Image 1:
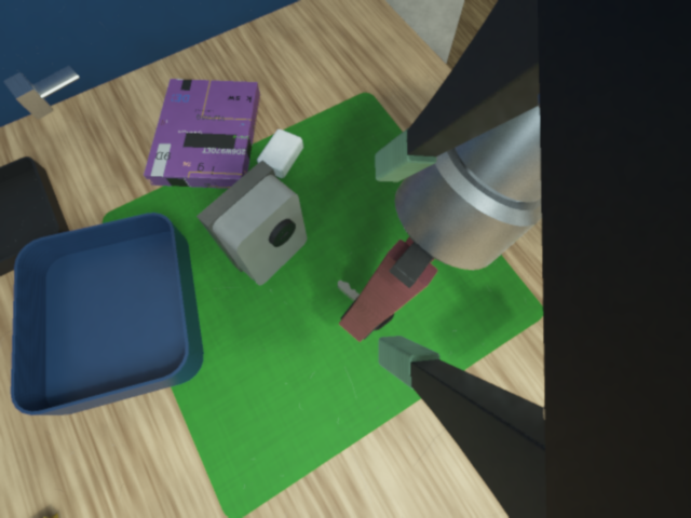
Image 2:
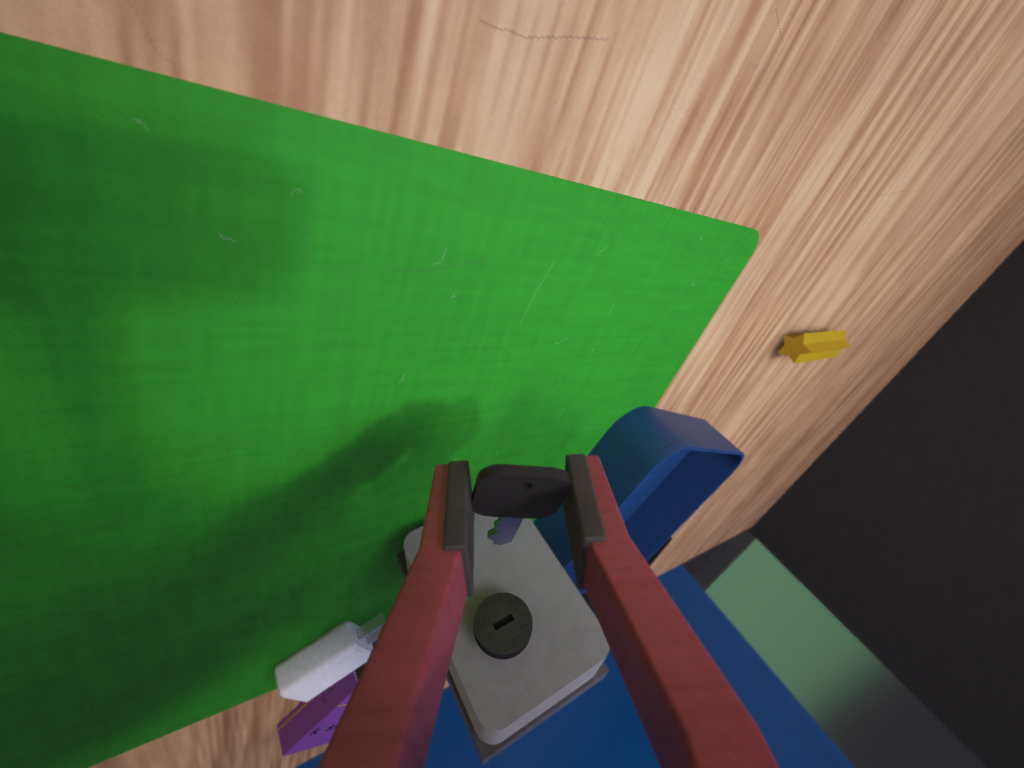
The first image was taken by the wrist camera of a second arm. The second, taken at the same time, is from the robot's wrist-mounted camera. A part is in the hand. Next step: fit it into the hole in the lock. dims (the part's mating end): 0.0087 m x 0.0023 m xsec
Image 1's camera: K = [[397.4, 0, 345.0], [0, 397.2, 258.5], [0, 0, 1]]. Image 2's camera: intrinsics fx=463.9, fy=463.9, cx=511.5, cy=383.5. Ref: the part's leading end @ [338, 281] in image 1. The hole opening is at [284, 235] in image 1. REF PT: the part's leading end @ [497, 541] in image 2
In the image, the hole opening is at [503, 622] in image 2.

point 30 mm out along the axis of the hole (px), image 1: [312, 258]
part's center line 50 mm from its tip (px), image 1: [386, 323]
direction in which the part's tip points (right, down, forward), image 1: [-0.70, -0.58, 0.41]
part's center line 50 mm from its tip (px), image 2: [529, 471]
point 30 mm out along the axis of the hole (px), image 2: [508, 591]
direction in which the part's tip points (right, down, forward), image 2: [-0.19, 0.63, 0.75]
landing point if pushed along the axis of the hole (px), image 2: [490, 607]
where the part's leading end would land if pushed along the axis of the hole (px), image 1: [287, 237]

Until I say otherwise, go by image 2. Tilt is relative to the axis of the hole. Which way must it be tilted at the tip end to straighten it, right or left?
right

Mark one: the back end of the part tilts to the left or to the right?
right

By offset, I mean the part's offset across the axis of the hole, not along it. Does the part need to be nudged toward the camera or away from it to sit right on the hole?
Toward it

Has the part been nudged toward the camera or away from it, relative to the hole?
Away from it

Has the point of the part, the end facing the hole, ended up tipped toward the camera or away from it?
Away from it

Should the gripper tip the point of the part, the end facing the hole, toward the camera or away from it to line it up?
Toward the camera

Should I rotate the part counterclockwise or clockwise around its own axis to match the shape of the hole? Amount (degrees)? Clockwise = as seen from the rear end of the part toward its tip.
counterclockwise, 27 degrees

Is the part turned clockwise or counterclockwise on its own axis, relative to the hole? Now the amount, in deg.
clockwise, 27 degrees

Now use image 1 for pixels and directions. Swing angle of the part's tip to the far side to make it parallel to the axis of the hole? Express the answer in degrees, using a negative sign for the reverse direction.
-10

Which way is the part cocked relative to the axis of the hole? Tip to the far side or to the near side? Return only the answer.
far side
